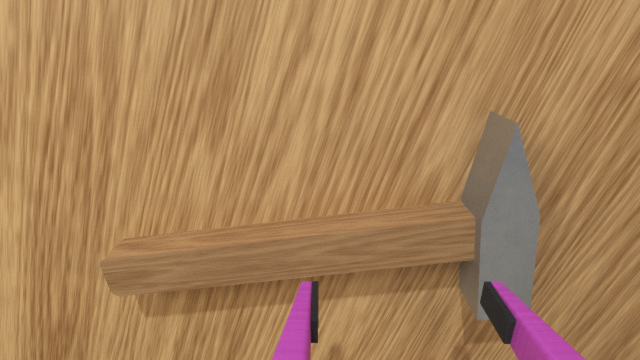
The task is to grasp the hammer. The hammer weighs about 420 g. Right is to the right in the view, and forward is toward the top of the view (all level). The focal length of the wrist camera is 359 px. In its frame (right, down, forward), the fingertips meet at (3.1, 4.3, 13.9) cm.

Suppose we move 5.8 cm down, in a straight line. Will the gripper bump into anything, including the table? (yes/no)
yes

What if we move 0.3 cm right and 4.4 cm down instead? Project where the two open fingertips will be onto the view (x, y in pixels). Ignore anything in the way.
(325, 233) and (451, 233)

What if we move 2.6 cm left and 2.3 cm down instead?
(260, 257) and (401, 257)
